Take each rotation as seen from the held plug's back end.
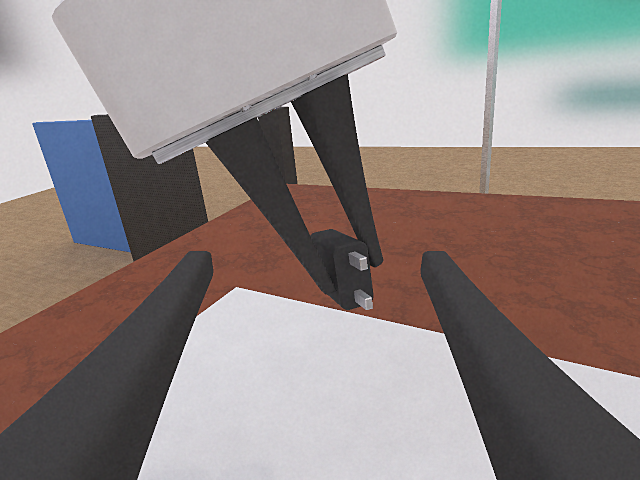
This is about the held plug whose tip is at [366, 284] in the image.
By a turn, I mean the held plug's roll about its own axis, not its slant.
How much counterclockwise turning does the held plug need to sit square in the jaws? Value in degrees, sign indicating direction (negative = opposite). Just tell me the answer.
-17
